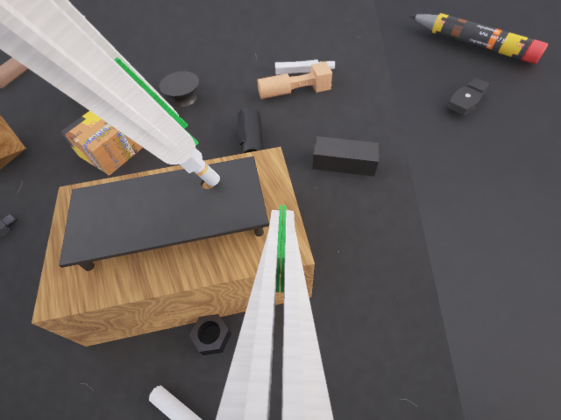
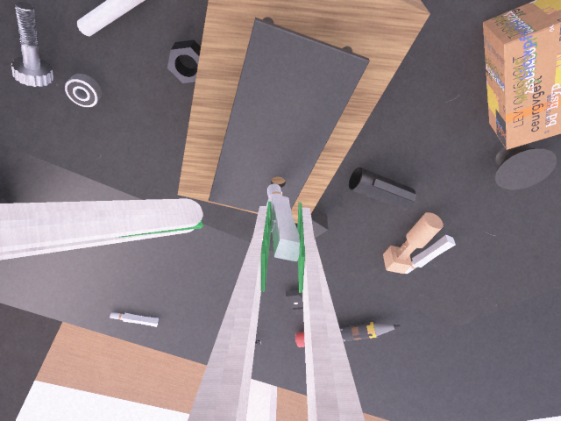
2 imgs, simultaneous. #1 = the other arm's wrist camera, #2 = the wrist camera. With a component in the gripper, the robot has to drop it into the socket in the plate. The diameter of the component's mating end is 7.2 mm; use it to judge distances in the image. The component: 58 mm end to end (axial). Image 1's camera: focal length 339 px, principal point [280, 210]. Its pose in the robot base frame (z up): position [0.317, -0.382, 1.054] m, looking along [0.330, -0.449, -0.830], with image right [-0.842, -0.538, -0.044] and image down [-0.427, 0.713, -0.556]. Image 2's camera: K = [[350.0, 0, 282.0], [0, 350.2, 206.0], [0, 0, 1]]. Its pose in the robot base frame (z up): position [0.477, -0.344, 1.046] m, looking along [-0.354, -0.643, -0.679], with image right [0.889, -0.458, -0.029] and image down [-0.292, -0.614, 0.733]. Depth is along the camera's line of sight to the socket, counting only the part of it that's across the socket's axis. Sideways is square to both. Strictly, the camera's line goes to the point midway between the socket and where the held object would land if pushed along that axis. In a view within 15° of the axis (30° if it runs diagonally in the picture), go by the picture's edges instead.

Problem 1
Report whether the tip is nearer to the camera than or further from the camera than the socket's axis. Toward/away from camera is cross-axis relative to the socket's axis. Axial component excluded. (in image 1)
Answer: Nearer

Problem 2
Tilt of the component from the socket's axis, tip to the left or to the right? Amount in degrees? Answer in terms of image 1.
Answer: Right, 22°

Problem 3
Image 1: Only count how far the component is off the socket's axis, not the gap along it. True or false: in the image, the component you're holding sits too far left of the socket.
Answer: False

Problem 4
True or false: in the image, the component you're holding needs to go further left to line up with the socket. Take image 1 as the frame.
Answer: True

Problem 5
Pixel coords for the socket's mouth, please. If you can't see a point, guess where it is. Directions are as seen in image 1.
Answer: [208, 183]

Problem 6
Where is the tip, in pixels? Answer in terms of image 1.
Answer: [214, 180]

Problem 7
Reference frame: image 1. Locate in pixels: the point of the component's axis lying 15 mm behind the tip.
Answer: [196, 164]

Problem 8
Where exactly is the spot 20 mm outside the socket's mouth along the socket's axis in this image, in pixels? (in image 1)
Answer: [198, 157]

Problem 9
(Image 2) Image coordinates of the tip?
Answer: [273, 189]

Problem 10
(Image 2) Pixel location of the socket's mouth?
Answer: [278, 182]

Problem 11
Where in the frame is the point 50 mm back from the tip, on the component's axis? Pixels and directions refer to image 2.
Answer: [286, 239]

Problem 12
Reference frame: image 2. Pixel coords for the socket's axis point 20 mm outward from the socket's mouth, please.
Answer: [276, 211]

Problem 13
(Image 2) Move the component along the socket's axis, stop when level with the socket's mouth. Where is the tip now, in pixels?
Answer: [274, 186]

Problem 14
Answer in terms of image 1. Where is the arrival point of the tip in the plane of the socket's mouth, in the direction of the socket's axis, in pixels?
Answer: [215, 183]

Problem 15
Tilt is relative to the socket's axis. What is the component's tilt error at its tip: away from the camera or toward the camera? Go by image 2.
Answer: The tip is off by 22° away from the camera.

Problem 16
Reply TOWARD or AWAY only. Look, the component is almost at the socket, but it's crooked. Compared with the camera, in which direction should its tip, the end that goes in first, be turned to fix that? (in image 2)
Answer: TOWARD

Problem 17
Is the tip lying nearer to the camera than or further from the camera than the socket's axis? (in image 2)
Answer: Further

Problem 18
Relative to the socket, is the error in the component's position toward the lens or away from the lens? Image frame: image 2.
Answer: Away from the lens
